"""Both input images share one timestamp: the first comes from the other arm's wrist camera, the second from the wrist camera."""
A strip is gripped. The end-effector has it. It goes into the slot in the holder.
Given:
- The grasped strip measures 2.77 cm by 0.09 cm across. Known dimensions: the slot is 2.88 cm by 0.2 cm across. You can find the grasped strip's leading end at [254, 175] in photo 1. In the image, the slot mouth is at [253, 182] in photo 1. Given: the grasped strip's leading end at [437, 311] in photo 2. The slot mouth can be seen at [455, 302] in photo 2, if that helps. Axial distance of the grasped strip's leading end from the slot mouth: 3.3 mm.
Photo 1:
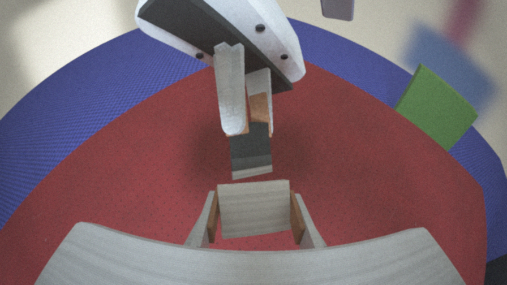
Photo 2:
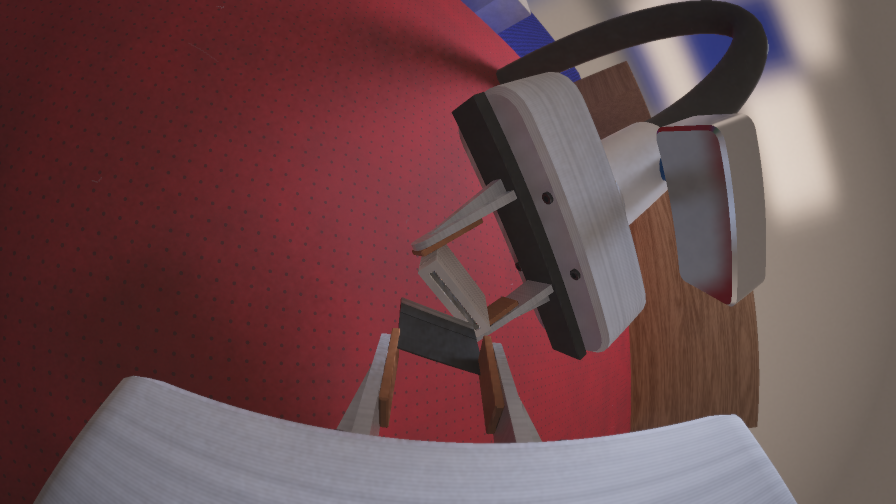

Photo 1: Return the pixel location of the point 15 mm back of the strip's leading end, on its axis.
[251, 147]
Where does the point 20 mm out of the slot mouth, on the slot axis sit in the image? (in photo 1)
[250, 142]
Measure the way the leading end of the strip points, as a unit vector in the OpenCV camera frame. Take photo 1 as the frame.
[0.08, 1.00, -0.02]
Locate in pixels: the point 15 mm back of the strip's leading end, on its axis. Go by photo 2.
[440, 336]
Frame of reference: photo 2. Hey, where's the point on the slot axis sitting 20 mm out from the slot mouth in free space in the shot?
[456, 335]
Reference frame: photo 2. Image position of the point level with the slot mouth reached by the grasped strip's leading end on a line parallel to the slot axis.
[438, 307]
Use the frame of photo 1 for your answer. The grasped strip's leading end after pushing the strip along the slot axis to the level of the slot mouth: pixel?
[254, 181]
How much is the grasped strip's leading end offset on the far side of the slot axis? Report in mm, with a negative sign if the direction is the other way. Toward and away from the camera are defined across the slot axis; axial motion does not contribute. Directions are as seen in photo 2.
2
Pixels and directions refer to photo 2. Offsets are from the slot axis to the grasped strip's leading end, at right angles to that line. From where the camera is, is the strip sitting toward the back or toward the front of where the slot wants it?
back
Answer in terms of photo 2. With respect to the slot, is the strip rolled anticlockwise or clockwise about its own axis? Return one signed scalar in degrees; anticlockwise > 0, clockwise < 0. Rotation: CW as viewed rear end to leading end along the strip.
28
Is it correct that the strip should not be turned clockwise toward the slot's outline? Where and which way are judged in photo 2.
No
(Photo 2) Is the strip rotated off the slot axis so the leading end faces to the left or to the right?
left
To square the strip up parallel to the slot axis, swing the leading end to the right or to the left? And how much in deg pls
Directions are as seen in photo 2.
6° right
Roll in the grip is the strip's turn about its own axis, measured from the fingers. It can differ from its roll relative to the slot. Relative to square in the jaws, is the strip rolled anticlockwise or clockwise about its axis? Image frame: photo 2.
clockwise
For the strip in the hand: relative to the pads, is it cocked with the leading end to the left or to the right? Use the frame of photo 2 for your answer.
left
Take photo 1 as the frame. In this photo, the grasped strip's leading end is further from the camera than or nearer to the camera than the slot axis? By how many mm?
7 mm further
